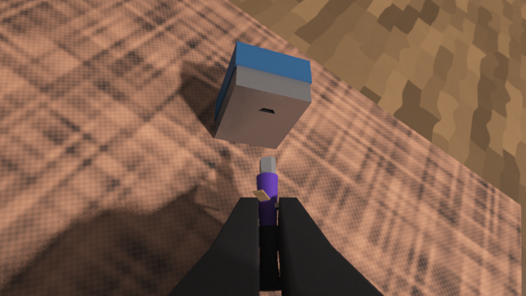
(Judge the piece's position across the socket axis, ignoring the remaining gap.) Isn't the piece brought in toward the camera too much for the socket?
No

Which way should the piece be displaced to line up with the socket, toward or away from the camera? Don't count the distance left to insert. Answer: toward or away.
toward

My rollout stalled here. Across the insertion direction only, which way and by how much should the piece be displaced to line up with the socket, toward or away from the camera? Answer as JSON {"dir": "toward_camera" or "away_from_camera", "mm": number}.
{"dir": "toward_camera", "mm": 5}

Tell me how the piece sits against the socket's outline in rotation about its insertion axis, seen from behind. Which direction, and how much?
Counterclockwise, 37 degrees
